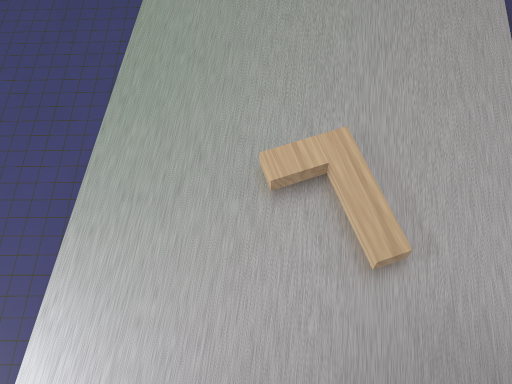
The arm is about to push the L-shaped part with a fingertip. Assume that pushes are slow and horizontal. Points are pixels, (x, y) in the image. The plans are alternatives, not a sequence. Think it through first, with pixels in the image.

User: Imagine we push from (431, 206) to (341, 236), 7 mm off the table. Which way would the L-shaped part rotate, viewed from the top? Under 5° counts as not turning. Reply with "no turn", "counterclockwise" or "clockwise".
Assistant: Center of mass: (338, 184)
Looking along the push, its line passes 35 mm left of the center of mass.
Pushing on the left turns it clockwise.
Answer: clockwise

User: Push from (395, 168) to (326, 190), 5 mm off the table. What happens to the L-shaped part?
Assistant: Center of mass: (338, 184)
The line of the push goes through the center of mass.
That leaves almost no lever to turn it.
Answer: It slides along with almost no turn.

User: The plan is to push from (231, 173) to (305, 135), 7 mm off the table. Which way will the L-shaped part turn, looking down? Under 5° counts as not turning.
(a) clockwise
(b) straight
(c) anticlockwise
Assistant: Center of mass: (338, 184)
Looking along the push, its line passes 45 mm left of the center of mass.
Pushing on the left turns it clockwise.
Answer: a

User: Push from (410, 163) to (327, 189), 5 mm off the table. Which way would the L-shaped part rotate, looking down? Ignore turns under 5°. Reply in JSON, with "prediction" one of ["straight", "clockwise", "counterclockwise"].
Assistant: Center of mass: (338, 184)
The line of the push goes through the center of mass.
That leaves almost no lever to turn it.
Answer: {"prediction": "straight"}

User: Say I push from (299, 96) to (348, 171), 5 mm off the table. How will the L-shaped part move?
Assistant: Center of mass: (338, 184)
Looking along the push, its line passes 12 mm left of the center of mass.
Pushing on the left turns it clockwise.
Answer: It slides, and turns clockwise by about 15° (seen from above).

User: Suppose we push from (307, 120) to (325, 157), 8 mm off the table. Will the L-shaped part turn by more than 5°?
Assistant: Center of mass: (338, 184)
Looking along the push, its line passes 1 mm right of the center of mass.
That leaves almost no lever to turn it.
Answer: No

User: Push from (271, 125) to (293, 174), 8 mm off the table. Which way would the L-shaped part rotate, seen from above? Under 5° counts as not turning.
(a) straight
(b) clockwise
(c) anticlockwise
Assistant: Center of mass: (338, 184)
Looking along the push, its line passes 27 mm right of the center of mass.
Pushing on the right turns it counterclockwise.
Answer: c

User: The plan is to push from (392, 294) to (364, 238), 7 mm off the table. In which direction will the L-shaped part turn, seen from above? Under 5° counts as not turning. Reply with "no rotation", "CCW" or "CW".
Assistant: Center of mass: (338, 184)
The line of the push goes through the center of mass.
That leaves almost no lever to turn it.
Answer: no rotation
